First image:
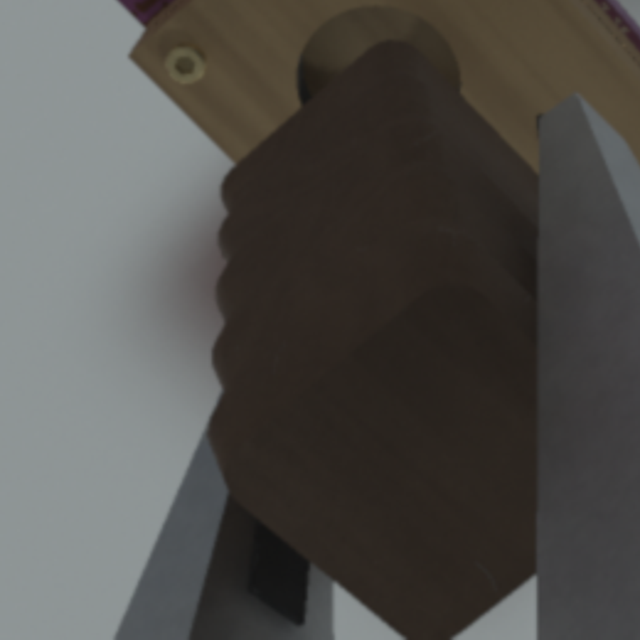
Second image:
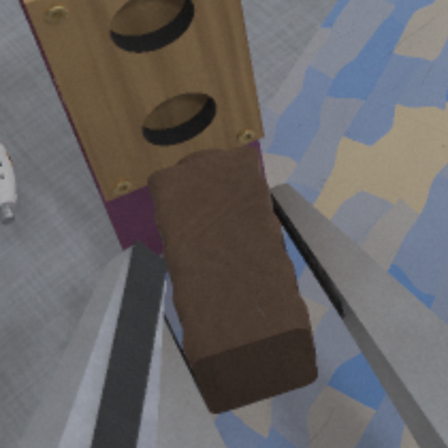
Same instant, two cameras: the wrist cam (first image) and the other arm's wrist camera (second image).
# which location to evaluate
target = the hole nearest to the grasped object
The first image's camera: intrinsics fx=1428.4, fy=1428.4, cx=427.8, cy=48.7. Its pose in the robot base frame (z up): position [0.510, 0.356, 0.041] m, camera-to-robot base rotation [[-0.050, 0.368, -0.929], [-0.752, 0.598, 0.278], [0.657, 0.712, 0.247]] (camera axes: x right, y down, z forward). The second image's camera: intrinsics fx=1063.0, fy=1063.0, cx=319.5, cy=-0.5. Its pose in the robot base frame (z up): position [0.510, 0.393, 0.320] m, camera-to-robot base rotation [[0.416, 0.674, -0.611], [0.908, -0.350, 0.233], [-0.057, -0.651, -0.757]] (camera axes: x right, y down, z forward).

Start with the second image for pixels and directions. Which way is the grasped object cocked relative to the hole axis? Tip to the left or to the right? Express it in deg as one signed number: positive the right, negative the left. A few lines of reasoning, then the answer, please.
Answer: Tip at [204, 171]
50 mm back along its center line: [250, 345]
If it were straight, that would be at [281, 342]
The difference has a component of 29.3 px to the left
At about 4.54 px/mm, that's 29.3 / 4.54 = 6.5 mm
Its rear end leans asin(6.5 / 50) = 7° that way, so its tip points to the right
So: +7
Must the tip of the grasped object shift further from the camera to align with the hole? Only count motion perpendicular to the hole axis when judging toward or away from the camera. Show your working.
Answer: The second image: tip at [204, 171], hole at [179, 119]
The first image: tip at [381, 169], hole at [378, 83]
Let g be the gap along the axis, d the offset away from the second image's camera, and s the offset to the right in the second image
s ≈ 0.2 mm
In the second image it looks 14.7 mm out along the axis: 0.81 g + 0.58 d = 14.7
In the first image it looks 2.4 mm across the axis (right is positive): -0.85 d - 0.53 s = 2.4
Solving: g = 20.3 mm, d = -2.9 mm
So: yes
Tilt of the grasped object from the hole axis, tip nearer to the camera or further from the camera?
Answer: further
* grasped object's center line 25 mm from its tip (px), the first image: [402, 275]
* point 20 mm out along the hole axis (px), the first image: [364, 150]
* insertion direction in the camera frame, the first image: [0.05, -0.37, 0.93]
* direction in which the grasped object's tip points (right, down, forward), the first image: [-0.11, -0.34, 0.93]
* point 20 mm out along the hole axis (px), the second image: [206, 177]
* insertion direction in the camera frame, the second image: [-0.42, -0.67, 0.61]
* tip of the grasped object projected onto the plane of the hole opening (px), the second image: [177, 113]
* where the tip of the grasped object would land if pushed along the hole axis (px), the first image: [394, 99]
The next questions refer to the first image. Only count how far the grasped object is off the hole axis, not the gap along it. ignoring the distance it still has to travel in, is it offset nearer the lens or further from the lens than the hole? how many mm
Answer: further from the lens, 1.8 mm
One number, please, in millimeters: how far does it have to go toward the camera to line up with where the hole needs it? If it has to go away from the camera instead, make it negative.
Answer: +1.8 mm
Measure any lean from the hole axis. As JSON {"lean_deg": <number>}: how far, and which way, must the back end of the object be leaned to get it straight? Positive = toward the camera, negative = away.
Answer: {"lean_deg": -3}
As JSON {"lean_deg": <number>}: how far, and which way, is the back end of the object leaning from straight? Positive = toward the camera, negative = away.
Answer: {"lean_deg": 3}
